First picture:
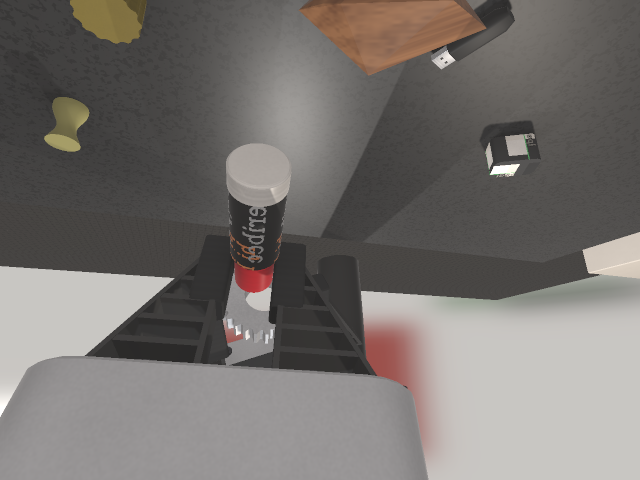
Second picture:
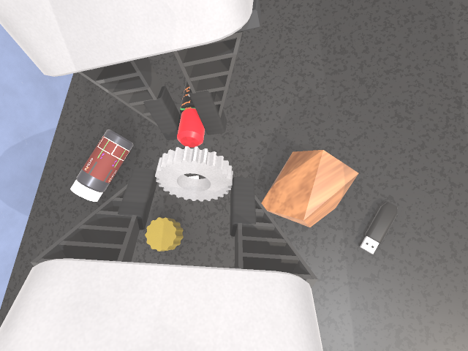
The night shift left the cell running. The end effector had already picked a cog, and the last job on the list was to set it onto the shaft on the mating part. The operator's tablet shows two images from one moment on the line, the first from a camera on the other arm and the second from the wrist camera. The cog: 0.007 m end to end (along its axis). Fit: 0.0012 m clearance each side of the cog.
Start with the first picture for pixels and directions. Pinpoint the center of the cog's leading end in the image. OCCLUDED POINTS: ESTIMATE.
(264, 293)
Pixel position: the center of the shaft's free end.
(253, 279)
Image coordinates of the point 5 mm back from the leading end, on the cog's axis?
(264, 300)
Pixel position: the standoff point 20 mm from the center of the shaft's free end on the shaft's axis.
(252, 304)
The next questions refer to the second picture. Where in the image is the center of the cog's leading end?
(195, 170)
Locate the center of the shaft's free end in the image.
(189, 142)
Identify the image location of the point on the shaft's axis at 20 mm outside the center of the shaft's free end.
(183, 178)
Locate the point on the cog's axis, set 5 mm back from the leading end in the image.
(194, 178)
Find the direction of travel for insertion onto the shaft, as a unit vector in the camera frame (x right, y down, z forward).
[0.06, -0.87, 0.48]
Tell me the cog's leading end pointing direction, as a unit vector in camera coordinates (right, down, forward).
[0.05, -0.83, 0.56]
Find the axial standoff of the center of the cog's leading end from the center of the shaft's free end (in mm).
15
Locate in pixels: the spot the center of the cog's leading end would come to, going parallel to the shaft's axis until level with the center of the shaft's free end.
(199, 144)
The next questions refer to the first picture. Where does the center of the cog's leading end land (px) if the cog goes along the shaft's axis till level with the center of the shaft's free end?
(266, 274)
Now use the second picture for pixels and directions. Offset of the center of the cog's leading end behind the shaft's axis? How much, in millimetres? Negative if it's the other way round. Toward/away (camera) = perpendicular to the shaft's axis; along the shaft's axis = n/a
0
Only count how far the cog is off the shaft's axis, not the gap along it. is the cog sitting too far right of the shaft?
yes
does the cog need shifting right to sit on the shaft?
no
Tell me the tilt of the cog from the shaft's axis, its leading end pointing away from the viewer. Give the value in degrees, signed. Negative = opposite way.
5
